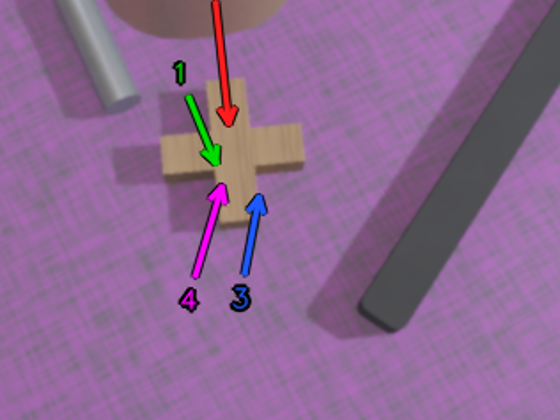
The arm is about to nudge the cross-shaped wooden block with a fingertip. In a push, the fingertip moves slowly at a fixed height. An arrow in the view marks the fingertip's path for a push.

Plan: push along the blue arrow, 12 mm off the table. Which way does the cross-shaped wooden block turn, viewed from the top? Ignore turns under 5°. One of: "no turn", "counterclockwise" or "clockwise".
counterclockwise
